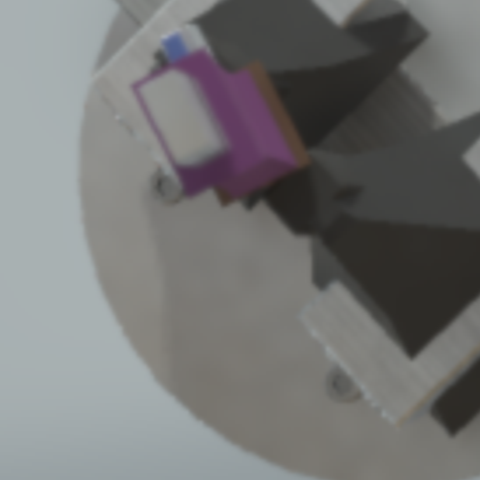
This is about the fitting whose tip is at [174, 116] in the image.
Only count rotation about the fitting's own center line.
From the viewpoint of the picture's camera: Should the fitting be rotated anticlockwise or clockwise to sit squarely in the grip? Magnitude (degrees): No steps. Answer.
15.5° anticlockwise
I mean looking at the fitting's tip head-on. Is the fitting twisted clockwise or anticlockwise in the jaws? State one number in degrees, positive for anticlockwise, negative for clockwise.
-15.5
